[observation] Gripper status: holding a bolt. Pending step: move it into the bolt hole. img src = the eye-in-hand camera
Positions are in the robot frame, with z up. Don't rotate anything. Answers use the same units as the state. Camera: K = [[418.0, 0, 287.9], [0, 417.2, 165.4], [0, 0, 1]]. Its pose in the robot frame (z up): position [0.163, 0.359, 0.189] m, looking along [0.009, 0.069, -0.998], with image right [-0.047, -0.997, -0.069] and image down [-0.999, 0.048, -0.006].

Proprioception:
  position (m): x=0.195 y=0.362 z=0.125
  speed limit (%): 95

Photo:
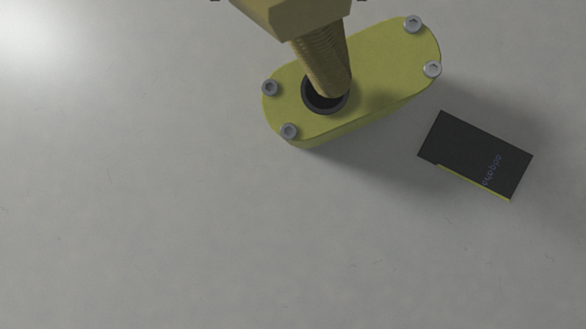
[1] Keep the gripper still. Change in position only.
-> x=0.000 y=0.000 z=0.000
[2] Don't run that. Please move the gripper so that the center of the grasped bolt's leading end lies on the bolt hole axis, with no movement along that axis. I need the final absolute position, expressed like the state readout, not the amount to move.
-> x=0.194 y=0.364 z=0.125
